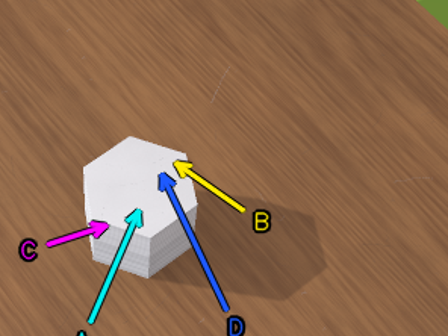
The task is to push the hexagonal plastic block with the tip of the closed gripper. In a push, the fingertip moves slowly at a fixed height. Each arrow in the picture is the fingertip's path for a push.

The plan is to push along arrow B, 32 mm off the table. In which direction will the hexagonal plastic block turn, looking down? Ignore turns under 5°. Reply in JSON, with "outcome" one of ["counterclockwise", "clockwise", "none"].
{"outcome": "counterclockwise"}
